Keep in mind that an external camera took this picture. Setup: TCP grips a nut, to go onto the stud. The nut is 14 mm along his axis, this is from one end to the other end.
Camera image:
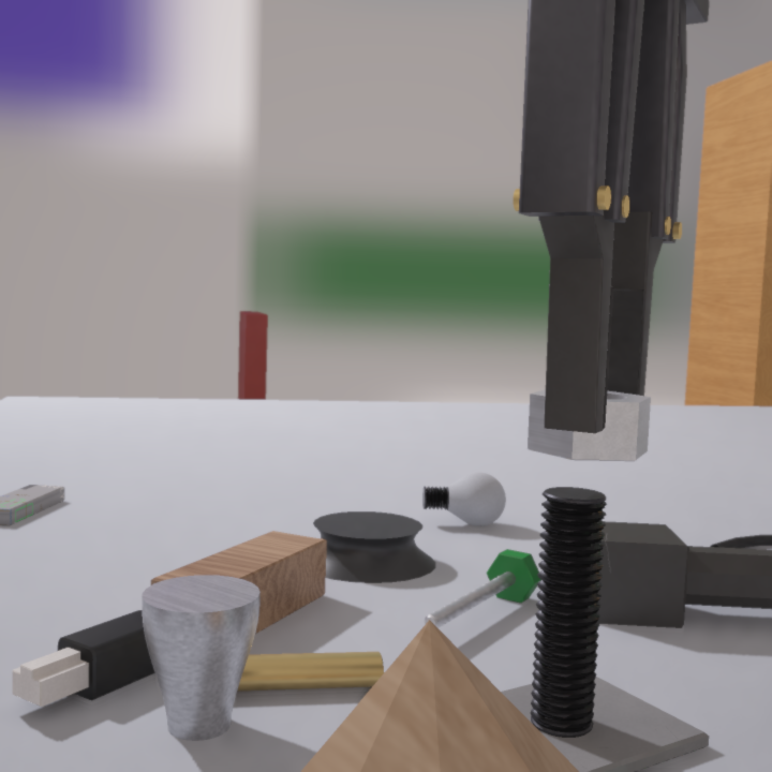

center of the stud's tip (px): [574, 492]
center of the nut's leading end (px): [587, 451]
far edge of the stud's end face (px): [575, 487]
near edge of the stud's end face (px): [574, 499]
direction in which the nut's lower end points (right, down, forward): [-0.03, 0.99, 0.10]
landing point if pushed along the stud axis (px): [584, 495]

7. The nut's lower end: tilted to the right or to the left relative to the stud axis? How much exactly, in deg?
0 degrees

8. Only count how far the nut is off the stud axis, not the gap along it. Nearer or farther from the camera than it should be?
nearer
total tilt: 0 degrees
